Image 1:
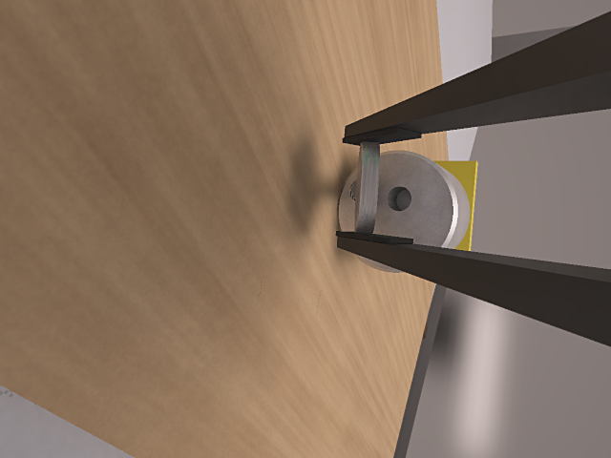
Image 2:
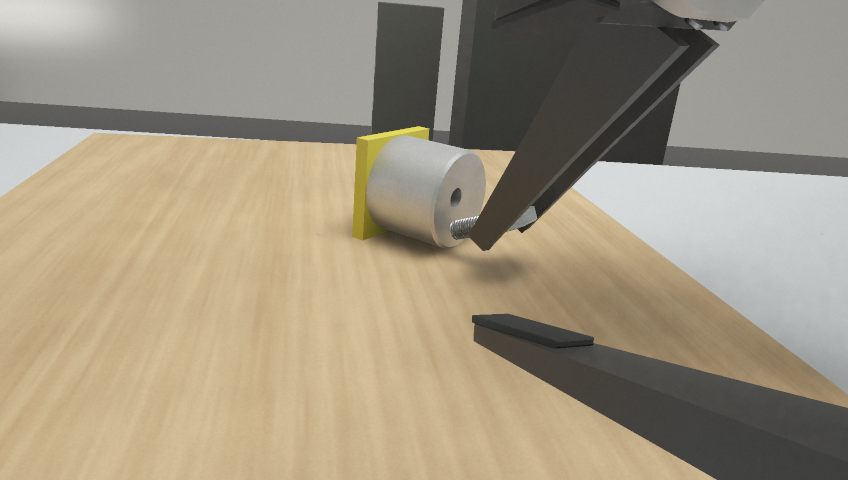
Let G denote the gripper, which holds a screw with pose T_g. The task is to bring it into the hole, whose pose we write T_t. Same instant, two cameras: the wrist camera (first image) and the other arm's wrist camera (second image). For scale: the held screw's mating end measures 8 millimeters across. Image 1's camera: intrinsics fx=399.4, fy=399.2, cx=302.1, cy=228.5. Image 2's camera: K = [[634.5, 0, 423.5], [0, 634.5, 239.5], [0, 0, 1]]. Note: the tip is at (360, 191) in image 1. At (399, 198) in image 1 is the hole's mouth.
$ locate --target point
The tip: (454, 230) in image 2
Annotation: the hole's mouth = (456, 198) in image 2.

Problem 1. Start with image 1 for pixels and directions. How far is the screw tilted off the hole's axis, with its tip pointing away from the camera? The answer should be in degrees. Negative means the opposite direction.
24.2
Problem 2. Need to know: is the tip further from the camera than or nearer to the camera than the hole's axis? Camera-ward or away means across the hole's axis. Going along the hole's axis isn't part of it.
further
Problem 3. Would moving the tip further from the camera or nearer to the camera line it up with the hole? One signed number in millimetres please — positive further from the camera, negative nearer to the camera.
-12.9
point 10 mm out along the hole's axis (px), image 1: (390, 197)
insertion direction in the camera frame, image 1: [0.49, -0.02, 0.87]
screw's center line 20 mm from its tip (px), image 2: (497, 222)
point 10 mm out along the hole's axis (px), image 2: (477, 204)
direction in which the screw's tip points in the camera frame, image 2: [-0.78, 0.14, 0.61]
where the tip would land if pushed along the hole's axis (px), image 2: (450, 229)
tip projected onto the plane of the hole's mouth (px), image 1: (363, 191)
